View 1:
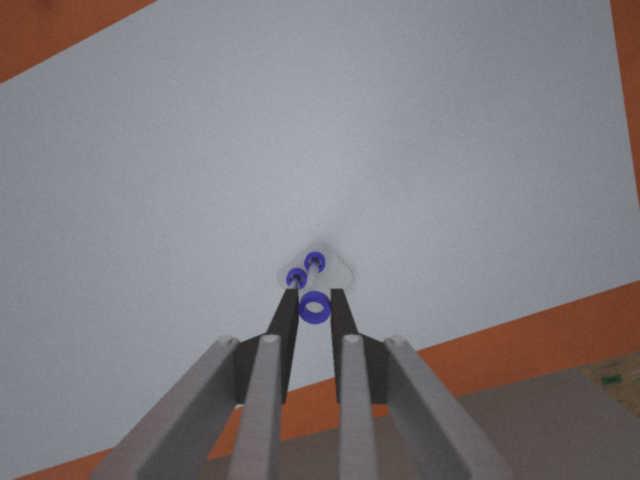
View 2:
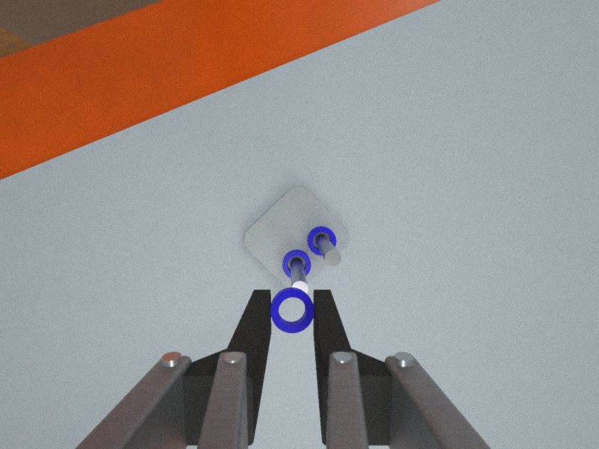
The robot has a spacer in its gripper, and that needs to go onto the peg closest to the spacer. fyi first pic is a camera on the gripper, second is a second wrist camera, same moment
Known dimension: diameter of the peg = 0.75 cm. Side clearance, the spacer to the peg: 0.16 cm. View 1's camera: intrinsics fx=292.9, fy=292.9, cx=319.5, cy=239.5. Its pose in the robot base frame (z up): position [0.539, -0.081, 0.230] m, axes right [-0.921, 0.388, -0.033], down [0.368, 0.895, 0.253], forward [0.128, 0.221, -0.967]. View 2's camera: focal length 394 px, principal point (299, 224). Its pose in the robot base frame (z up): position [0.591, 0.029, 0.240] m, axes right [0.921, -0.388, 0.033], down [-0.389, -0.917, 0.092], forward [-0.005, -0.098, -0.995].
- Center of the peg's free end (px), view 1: (310, 293)
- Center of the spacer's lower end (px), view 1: (315, 304)
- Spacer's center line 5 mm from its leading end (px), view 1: (314, 309)
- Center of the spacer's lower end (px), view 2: (291, 308)
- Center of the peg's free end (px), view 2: (299, 289)
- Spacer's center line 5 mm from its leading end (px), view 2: (292, 310)
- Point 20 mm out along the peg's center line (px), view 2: (301, 302)
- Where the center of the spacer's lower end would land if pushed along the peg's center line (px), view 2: (291, 295)
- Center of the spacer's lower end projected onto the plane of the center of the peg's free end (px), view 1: (316, 289)
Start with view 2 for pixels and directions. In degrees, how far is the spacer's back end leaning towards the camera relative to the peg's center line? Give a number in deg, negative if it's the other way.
6
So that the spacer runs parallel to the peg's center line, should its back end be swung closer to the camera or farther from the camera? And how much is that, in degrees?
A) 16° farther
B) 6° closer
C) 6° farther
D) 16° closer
C
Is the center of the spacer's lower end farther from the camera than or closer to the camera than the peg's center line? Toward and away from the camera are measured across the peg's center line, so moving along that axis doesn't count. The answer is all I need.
Farther
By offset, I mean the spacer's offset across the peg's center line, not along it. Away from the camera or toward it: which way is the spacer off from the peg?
away
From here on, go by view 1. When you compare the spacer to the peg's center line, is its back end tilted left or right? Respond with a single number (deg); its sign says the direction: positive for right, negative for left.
-2
